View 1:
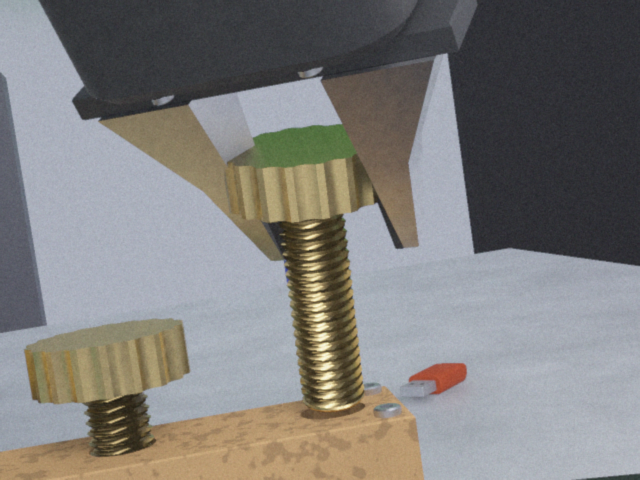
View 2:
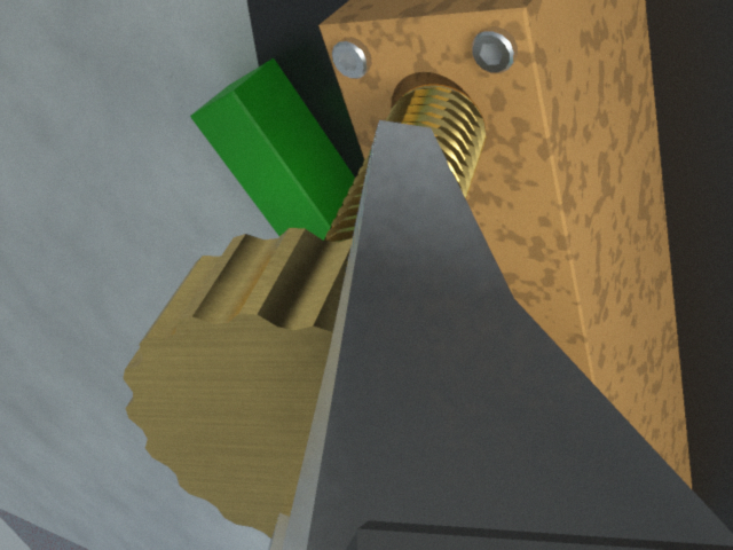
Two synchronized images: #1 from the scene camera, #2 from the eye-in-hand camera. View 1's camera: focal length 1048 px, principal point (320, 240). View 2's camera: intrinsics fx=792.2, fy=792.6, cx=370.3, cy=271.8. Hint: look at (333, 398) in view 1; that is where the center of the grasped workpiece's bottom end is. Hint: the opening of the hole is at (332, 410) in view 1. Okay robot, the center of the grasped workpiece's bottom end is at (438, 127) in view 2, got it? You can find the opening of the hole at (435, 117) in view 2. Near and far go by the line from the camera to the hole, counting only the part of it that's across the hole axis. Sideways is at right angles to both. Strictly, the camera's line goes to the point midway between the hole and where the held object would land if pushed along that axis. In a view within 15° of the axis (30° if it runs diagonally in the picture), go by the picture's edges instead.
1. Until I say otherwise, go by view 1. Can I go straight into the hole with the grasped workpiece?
Not yet. Tilt the grasped workpiece's tail end 15° away from the camera, pivoting on its tip. Move the grasped workpiece 0.0007 m left and 0.0025 m away from the camera. Then slide it straight in.

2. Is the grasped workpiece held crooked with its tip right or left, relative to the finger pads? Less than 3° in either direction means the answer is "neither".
Left
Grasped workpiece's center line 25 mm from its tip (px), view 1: (322, 305)
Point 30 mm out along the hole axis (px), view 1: (315, 292)
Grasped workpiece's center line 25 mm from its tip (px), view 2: (398, 219)
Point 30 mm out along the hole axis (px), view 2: (338, 225)
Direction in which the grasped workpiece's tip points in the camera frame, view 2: [0.28, -0.64, 0.72]
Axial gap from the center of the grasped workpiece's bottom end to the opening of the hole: 0.0036 m
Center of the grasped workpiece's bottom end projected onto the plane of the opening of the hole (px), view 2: (448, 115)
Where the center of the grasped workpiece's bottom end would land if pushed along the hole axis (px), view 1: (335, 412)
